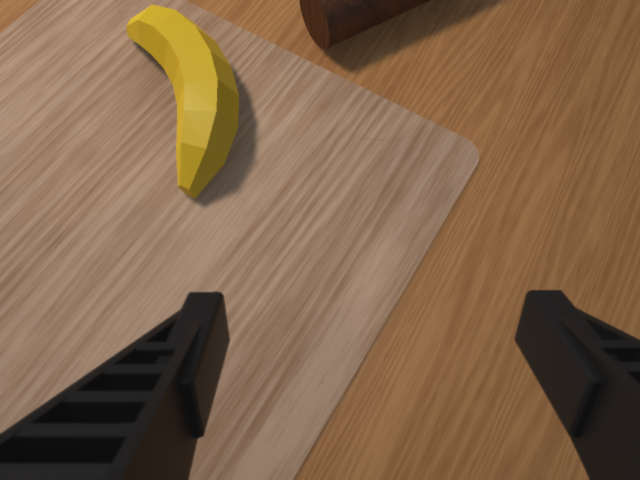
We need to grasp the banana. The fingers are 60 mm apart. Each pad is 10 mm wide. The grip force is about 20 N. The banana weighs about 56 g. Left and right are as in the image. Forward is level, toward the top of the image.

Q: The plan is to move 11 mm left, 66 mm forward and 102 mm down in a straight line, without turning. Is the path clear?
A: No.
